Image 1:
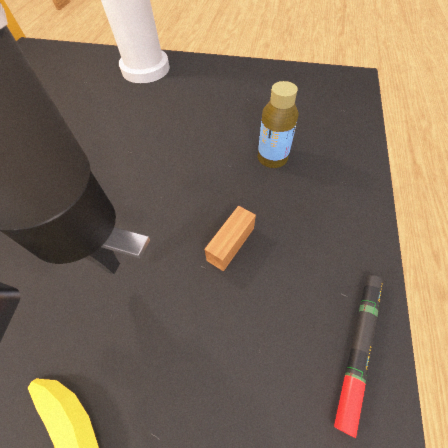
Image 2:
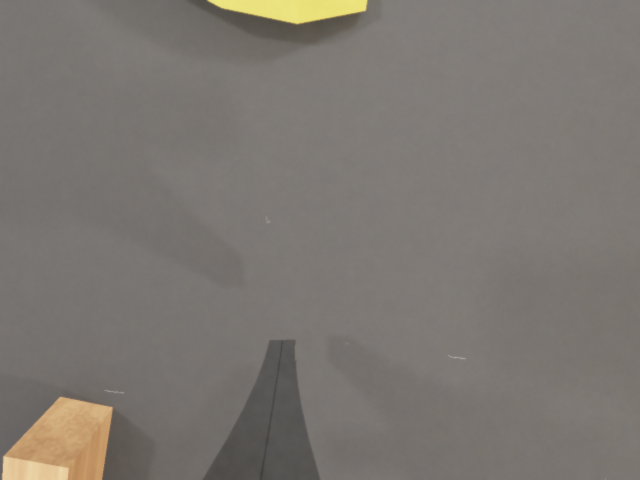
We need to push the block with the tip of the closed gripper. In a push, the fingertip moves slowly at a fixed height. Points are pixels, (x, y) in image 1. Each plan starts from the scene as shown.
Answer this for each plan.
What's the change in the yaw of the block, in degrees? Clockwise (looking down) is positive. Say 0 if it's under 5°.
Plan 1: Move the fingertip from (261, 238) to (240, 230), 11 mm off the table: -23
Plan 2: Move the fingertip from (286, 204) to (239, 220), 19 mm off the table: -15
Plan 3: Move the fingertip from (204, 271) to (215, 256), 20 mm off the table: 0
